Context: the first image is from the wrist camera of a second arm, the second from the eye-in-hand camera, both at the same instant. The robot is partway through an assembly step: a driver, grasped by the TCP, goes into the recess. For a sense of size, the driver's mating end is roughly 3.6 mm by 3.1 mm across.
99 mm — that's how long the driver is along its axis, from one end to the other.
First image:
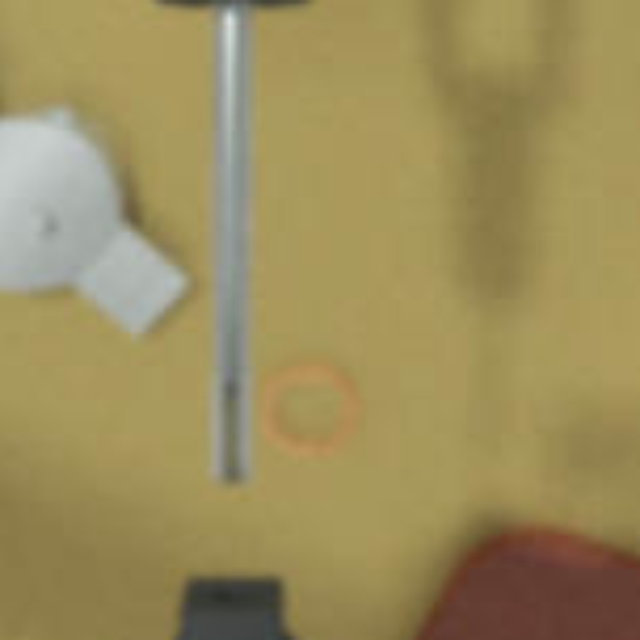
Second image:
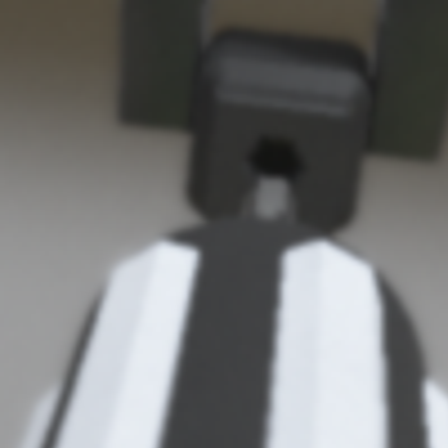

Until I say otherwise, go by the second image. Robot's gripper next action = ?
It's lined up and straight, so guide it straight in.
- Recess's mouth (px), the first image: [233, 592]
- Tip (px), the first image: [232, 480]
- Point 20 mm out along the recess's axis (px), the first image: [232, 392]
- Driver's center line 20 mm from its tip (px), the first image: [231, 270]
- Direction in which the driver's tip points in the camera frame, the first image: [-0.01, 0.93, 0.37]
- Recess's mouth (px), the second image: [274, 165]
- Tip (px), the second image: [270, 200]
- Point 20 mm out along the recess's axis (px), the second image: [267, 227]
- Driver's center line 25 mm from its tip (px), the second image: [260, 289]
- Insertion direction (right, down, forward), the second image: [0.07, -0.15, 0.99]
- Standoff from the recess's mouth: 11.4 mm
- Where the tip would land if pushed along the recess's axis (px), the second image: [275, 166]
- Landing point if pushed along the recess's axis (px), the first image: [233, 592]
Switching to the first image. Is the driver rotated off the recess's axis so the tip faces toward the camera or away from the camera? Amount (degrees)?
0°
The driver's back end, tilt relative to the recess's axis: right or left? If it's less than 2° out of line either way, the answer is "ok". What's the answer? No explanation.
ok
